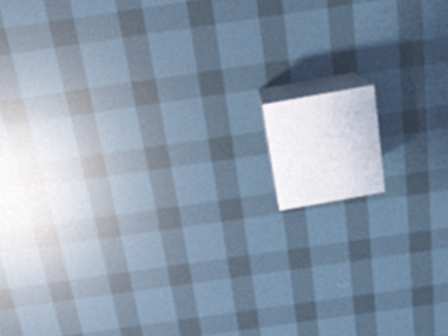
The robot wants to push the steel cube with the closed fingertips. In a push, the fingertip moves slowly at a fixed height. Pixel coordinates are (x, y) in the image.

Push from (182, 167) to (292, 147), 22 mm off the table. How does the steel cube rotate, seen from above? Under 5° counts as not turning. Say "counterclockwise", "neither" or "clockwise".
neither
